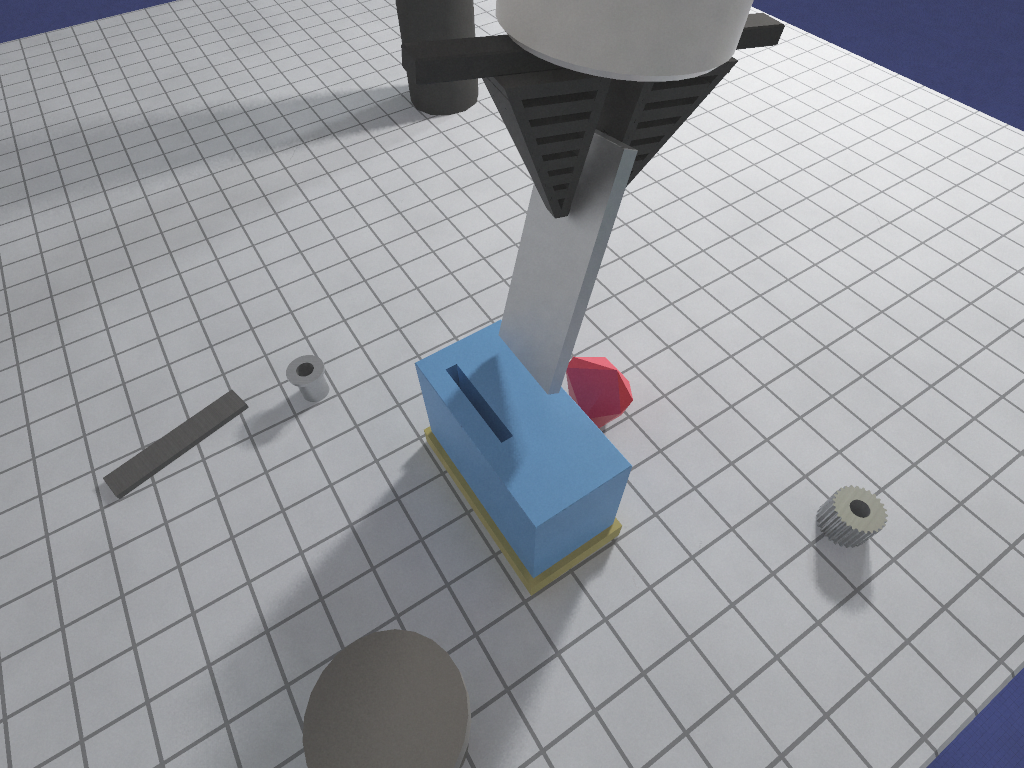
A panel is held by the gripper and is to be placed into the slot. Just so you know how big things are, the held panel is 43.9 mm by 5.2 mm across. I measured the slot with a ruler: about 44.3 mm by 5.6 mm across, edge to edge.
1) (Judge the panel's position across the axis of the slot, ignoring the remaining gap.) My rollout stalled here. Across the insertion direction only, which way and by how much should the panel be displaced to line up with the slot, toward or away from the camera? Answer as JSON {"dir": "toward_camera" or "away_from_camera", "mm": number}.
{"dir": "toward_camera", "mm": 11.3}
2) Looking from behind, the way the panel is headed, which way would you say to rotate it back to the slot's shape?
Counterclockwise.
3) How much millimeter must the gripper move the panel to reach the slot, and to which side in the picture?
21.0 mm to the left
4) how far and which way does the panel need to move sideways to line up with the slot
21.0 mm left
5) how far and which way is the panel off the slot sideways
21.0 mm right
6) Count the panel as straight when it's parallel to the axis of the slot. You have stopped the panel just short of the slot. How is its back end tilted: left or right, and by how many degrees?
Right, 14.1°
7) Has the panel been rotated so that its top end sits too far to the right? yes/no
yes
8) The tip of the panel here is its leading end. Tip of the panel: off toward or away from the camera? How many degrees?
Toward, 19.0°
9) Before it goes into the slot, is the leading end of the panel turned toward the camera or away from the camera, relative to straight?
toward
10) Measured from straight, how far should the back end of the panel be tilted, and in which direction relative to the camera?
19.0°, toward the camera
